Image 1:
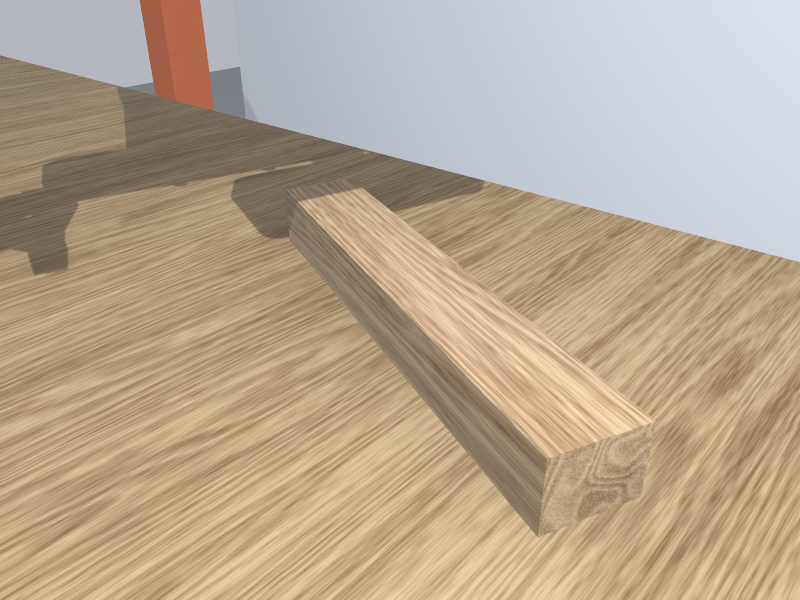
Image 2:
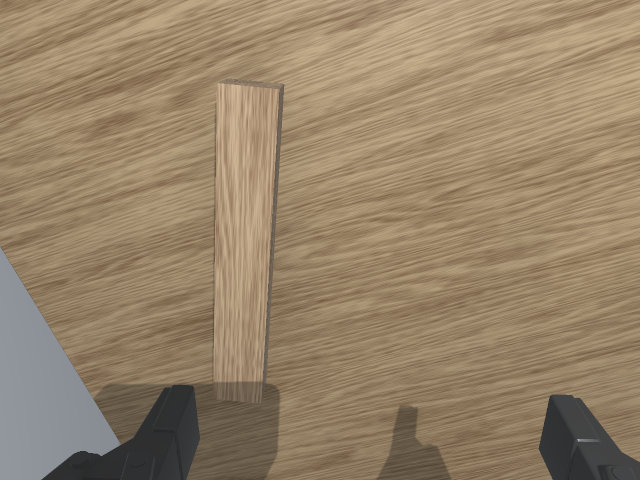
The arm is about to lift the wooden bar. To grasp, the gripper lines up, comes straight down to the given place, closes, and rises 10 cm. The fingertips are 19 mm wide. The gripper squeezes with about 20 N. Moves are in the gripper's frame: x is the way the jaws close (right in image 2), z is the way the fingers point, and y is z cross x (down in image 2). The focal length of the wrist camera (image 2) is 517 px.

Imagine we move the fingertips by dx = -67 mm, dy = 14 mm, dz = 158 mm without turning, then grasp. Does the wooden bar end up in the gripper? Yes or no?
Yes

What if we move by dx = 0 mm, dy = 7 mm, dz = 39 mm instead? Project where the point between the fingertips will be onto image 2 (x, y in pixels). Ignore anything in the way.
(363, 360)

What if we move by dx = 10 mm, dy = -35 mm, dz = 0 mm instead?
(408, 322)

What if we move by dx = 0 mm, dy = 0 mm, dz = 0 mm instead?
(368, 416)

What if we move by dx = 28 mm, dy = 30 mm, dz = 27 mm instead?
(435, 431)

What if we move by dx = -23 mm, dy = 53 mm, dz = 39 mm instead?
(305, 450)

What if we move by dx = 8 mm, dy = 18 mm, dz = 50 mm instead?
(381, 368)

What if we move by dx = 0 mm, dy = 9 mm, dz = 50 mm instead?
(362, 349)

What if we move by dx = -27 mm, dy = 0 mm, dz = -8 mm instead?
(279, 433)
